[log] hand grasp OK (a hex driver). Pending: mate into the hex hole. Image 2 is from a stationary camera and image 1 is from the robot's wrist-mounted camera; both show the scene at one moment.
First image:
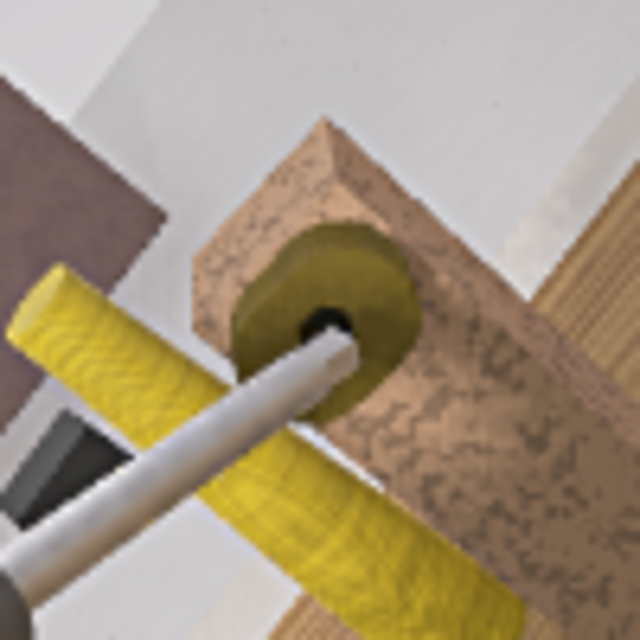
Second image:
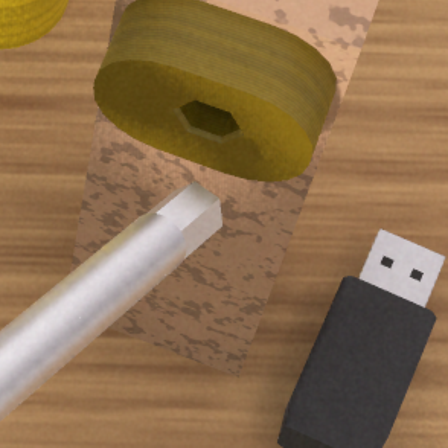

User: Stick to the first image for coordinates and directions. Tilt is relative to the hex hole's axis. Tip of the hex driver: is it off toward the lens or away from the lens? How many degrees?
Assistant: Away from the lens, 10°
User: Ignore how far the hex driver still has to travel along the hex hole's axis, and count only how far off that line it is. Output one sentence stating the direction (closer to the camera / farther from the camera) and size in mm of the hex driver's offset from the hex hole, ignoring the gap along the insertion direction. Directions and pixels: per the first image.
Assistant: The hex driver is 3.2 mm closer to the camera.
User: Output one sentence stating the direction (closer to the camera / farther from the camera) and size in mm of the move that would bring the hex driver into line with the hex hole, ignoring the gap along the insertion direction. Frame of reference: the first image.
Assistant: Move it 3.2 mm farther from the camera.
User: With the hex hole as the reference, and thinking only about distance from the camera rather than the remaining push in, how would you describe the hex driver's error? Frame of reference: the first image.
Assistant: Closer to the camera than the target
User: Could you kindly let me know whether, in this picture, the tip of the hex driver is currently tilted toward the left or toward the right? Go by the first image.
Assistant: The tip is tilted toward the right.
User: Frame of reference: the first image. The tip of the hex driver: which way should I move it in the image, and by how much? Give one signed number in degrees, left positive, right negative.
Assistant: 30°
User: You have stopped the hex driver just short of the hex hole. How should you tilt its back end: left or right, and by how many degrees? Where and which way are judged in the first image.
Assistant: Right, 30°
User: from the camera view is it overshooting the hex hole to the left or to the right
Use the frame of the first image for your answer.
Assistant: to the right
